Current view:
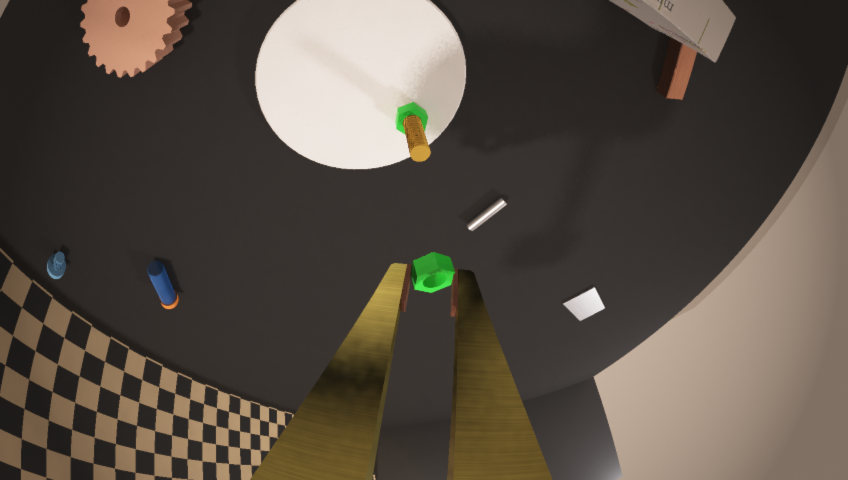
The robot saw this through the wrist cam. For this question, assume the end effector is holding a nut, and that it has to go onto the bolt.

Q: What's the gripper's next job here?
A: Swing the nut's tail end 4° left, pivoting on its leading end. Shift the nut 5 mm right and 21 mm toward the camera. Then guide it straight on.
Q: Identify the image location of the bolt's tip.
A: (420, 153)
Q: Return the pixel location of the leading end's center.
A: (430, 264)
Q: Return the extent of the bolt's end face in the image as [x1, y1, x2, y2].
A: [410, 145, 430, 161]
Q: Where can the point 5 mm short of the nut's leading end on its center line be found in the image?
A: (433, 276)
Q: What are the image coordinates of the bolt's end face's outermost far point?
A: (421, 161)
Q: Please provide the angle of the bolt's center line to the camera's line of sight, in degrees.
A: 35°
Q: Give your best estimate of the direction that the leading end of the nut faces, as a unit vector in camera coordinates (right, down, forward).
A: [-0.22, -0.75, 0.62]
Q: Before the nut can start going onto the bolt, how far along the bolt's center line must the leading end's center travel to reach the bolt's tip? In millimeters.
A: 35 mm
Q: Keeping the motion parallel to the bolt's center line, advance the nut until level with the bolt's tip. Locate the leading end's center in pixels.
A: (416, 196)
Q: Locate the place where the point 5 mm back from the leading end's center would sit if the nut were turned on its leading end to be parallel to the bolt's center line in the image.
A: (432, 276)
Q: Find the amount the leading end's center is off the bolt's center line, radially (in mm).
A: 21 mm
